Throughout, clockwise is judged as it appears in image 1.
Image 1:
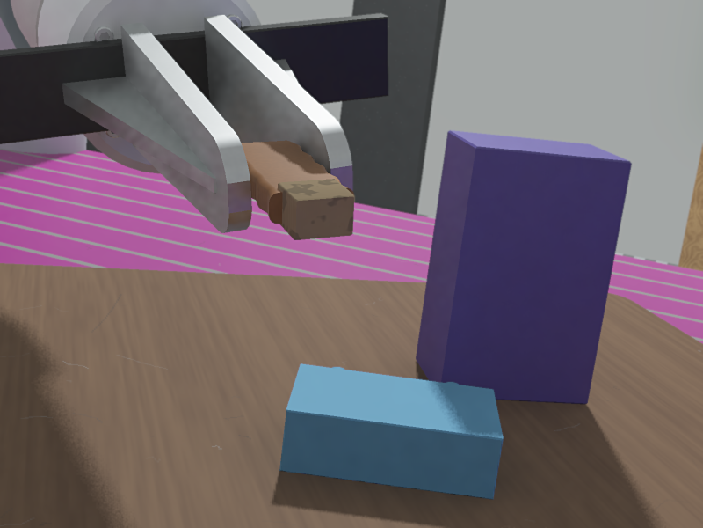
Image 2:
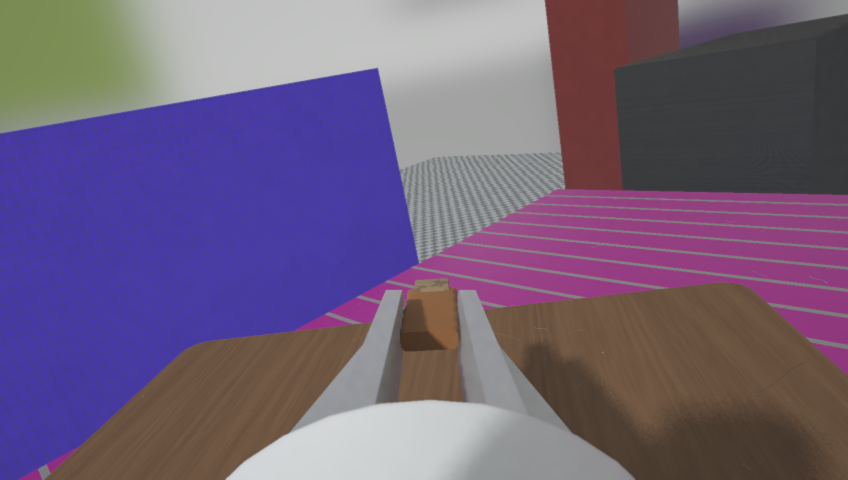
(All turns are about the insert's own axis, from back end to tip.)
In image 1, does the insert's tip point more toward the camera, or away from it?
Toward

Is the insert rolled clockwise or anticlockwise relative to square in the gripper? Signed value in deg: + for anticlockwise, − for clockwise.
-4

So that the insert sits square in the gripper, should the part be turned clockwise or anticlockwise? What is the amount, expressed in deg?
4° anticlockwise
